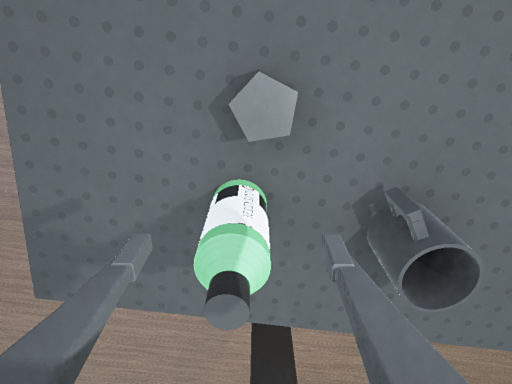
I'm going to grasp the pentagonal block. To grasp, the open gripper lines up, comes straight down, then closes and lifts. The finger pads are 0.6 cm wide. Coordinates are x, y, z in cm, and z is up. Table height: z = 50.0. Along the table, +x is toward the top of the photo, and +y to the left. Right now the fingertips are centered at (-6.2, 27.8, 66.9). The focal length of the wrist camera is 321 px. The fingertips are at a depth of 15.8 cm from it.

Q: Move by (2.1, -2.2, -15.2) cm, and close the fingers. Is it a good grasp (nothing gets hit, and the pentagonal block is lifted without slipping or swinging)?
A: No

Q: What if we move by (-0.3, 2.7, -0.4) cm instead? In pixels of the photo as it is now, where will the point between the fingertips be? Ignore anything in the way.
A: (183, 243)

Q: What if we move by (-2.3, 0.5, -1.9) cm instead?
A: (231, 258)

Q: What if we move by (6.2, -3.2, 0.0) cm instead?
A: (309, 114)
